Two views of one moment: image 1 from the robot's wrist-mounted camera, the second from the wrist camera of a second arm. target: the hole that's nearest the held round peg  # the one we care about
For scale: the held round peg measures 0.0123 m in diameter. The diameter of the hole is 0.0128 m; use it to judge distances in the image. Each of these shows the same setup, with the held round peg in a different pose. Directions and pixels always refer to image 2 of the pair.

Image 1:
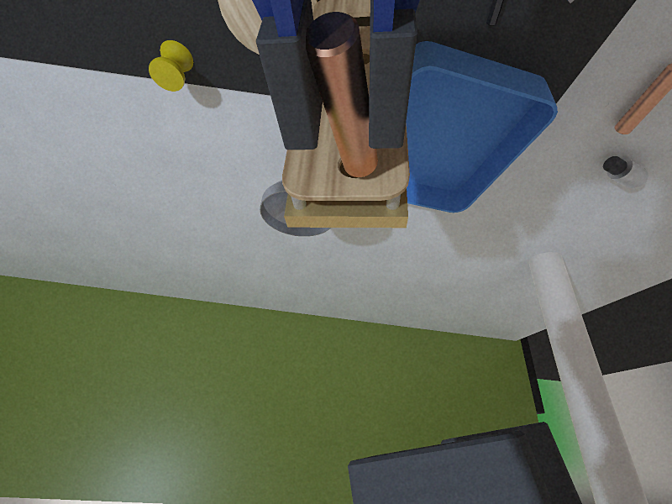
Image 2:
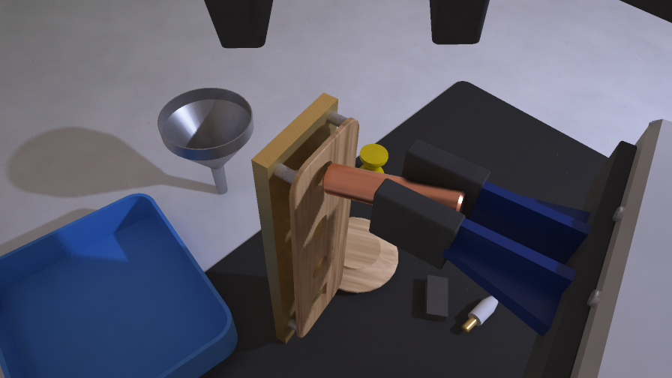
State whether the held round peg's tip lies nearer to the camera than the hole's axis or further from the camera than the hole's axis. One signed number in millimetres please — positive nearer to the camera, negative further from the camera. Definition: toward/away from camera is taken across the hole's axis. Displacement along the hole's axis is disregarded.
+4

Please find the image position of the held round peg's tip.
(329, 178)

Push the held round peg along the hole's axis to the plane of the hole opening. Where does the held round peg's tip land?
(321, 173)

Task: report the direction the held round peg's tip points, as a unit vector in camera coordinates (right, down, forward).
[-0.88, -0.20, 0.42]

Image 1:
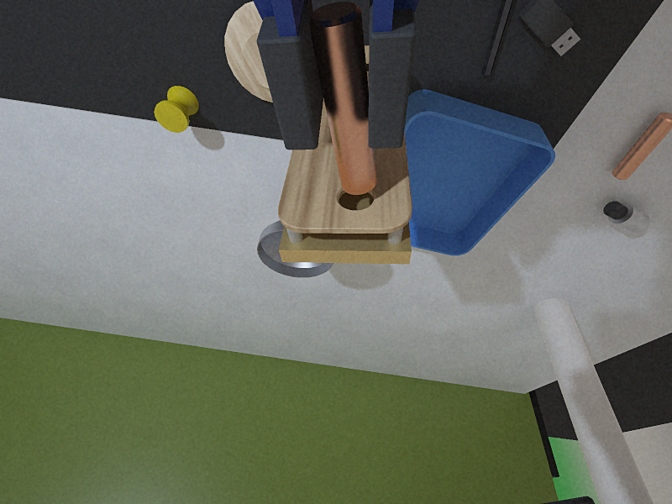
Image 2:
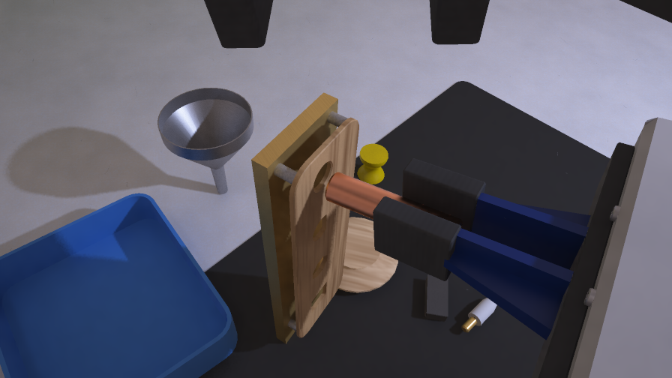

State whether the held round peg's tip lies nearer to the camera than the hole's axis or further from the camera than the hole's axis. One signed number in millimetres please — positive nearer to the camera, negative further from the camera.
0

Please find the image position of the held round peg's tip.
(331, 185)

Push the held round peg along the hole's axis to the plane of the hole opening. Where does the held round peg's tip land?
(321, 180)

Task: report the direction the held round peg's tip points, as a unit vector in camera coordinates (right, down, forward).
[-0.89, -0.35, 0.29]

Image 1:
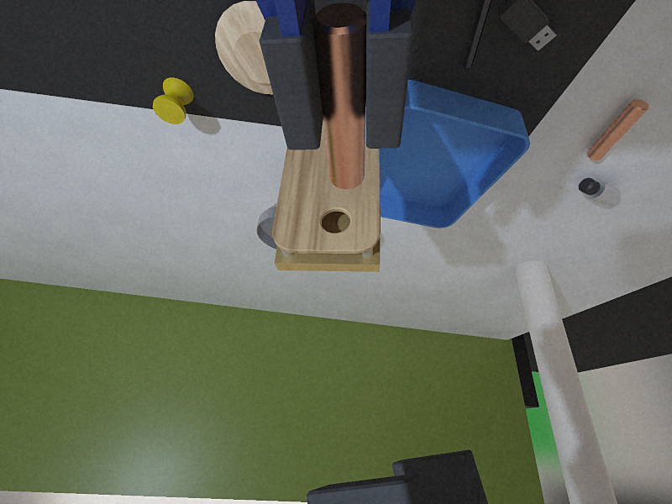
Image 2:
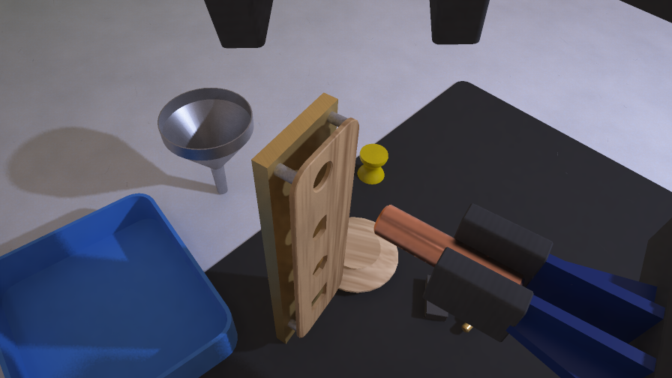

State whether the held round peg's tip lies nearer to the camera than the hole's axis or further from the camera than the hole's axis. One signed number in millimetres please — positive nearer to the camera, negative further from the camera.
+6

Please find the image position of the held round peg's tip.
(381, 218)

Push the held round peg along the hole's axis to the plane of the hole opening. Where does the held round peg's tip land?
(314, 182)

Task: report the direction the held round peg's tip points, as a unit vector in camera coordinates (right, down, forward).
[-0.83, -0.45, 0.33]

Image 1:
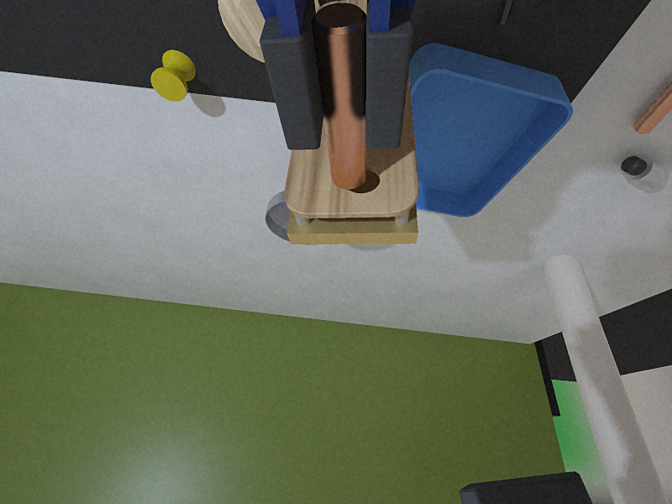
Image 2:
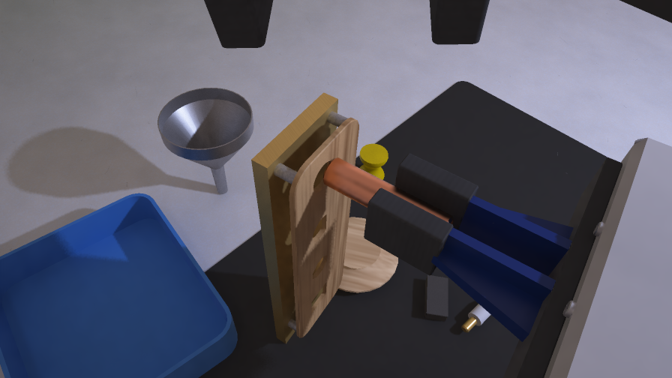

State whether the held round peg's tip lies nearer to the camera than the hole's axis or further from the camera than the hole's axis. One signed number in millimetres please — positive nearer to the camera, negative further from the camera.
-3

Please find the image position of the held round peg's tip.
(330, 170)

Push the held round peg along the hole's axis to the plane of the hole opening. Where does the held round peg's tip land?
(329, 170)

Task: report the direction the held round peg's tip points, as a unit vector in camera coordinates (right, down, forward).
[-0.83, -0.44, 0.35]

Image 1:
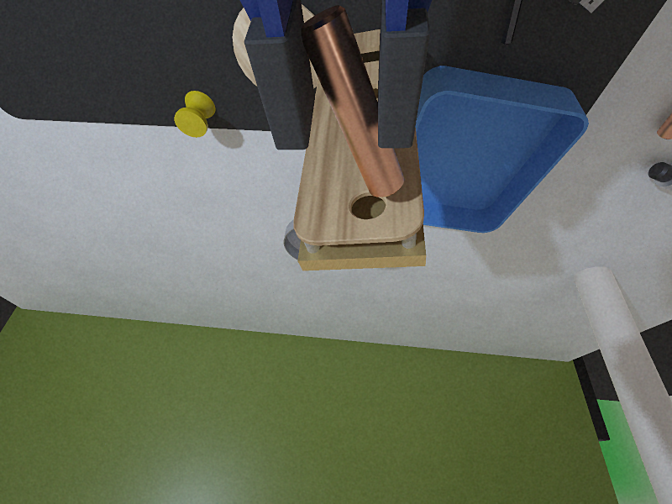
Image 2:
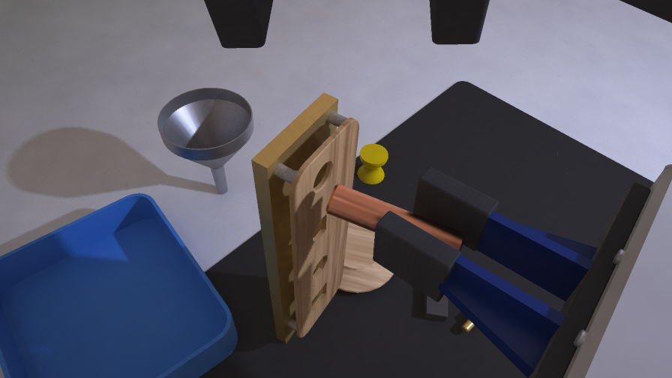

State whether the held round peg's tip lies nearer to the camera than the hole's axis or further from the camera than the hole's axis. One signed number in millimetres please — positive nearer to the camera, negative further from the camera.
+4

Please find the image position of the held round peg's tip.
(330, 197)

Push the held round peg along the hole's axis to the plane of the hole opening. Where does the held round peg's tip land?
(312, 188)

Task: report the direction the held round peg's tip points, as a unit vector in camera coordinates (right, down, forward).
[-0.93, -0.36, 0.05]
